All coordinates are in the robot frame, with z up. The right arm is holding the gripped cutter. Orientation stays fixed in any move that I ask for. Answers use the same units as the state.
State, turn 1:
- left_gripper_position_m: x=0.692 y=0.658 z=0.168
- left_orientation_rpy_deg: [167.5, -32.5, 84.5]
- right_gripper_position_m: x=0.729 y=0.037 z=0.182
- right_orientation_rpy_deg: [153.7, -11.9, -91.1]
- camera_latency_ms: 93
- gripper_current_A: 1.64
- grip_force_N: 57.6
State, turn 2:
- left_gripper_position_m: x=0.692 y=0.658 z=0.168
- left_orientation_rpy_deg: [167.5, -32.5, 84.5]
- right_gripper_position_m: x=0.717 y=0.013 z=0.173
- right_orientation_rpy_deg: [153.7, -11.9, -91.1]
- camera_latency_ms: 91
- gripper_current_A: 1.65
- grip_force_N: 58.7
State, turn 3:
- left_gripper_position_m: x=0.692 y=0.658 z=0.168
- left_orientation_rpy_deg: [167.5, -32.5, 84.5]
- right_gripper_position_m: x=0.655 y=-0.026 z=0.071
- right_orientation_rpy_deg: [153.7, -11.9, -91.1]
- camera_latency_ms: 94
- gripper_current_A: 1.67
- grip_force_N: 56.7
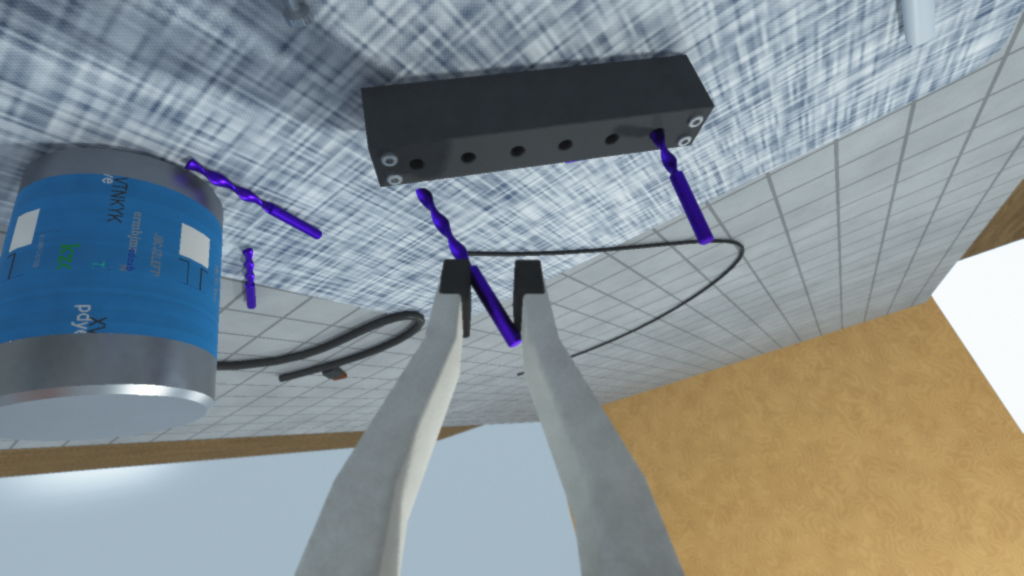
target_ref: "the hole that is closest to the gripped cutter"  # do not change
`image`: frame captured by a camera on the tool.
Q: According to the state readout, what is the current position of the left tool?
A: x=0.692 y=0.658 z=0.168

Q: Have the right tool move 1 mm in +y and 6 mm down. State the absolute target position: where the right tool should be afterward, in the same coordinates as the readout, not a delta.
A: x=0.655 y=-0.025 z=0.065

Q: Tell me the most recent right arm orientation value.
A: [153.7, -11.9, -91.1]

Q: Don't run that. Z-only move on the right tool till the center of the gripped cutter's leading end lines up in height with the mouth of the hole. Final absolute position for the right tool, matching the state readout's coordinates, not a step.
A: x=0.655 y=-0.026 z=0.063
